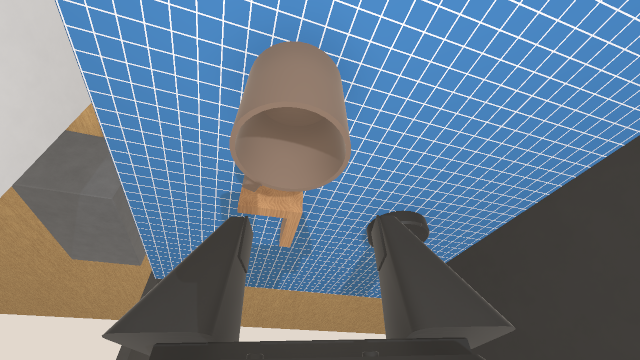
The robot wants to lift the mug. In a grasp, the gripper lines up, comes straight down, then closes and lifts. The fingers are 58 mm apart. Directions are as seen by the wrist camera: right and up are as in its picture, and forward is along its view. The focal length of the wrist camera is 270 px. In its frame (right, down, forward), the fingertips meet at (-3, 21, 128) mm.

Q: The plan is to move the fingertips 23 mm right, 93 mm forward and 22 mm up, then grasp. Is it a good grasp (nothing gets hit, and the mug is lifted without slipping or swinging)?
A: No.

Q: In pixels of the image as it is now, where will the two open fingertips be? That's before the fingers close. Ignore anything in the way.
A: (308, 179) and (379, 178)

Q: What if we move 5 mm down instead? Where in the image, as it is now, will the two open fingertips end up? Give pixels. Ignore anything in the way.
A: (250, 234) and (373, 233)

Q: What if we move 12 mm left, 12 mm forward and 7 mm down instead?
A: (233, 235) and (345, 234)
